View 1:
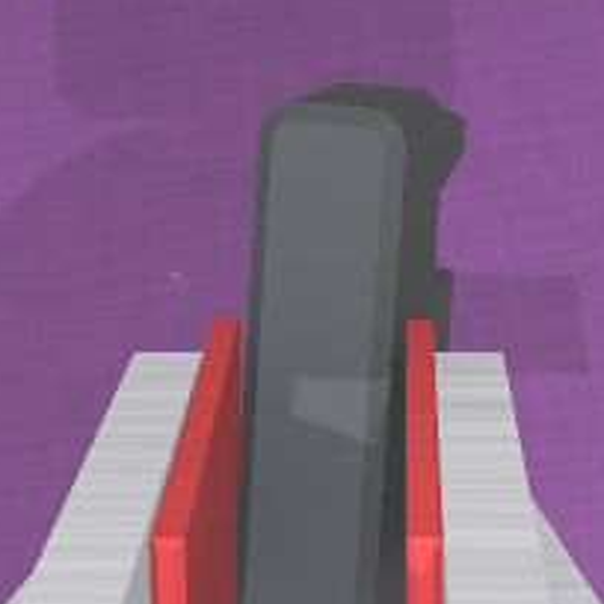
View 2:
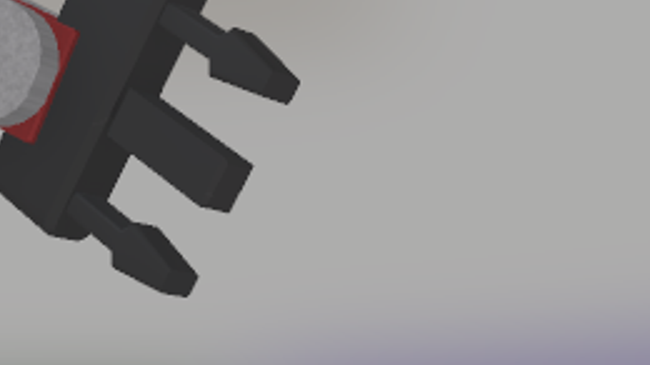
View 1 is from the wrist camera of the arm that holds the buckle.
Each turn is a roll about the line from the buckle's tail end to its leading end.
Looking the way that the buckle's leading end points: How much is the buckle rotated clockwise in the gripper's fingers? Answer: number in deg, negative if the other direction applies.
3.9

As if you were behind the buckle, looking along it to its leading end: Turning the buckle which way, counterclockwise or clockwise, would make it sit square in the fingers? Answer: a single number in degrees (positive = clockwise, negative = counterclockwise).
-3.9
